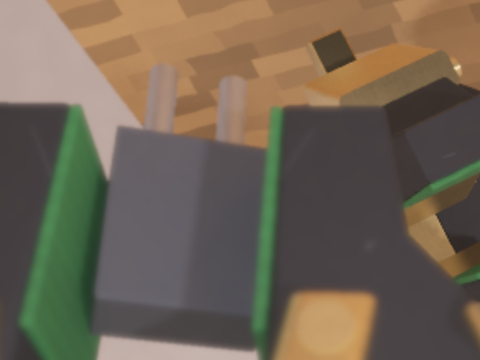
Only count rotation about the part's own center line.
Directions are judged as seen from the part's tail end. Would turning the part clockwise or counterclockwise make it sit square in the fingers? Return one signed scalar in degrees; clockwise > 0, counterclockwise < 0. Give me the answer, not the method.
-17
